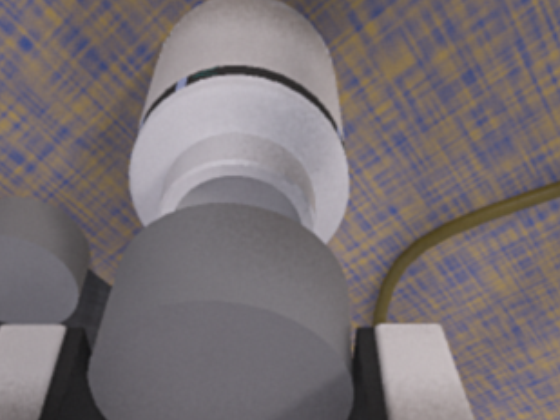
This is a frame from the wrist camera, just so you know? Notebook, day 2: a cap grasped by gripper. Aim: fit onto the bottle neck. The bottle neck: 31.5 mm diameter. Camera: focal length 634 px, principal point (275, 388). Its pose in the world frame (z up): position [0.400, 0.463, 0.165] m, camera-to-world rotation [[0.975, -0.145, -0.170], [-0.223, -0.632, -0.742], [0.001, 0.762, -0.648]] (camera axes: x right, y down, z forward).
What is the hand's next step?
Tilt the cap's rear end 2 degrees to the right, pivoting on its leading end. Move the cap 10.0 mm away from the viewer. Then slide it straight on.
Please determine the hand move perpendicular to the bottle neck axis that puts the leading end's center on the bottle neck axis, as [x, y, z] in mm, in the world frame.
[-3.2, -9.5, 0.0]
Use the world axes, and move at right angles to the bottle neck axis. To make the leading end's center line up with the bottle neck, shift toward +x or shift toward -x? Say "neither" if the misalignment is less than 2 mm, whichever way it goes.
-x
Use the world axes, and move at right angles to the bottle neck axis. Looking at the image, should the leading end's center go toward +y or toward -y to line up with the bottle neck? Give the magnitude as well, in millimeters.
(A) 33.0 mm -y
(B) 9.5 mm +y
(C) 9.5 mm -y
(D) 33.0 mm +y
C
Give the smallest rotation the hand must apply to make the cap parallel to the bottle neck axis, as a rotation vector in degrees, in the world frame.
[0, 2, 0]
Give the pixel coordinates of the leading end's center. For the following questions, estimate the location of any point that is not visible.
(233, 300)
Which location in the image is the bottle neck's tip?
(237, 234)
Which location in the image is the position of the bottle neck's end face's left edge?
(159, 228)
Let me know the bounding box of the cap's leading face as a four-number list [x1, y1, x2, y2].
[117, 201, 348, 374]
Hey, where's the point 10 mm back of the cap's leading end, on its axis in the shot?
(227, 347)
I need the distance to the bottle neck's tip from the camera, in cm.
12.9 cm
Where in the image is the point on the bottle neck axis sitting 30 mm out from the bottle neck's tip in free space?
(230, 343)
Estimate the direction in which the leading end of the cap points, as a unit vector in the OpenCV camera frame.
[0.04, -0.77, 0.63]
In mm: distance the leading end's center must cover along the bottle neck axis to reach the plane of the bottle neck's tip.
30.4 mm
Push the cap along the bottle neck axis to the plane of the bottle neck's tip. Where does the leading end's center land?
(240, 189)
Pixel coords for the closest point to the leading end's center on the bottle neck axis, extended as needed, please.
(230, 345)
